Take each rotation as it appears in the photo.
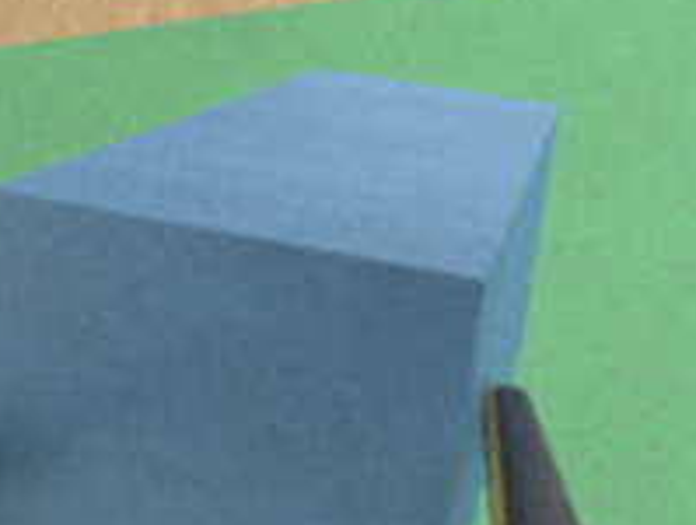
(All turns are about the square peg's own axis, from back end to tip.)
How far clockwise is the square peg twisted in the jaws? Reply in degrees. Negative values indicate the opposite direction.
+8
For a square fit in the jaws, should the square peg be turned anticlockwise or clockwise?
Anticlockwise
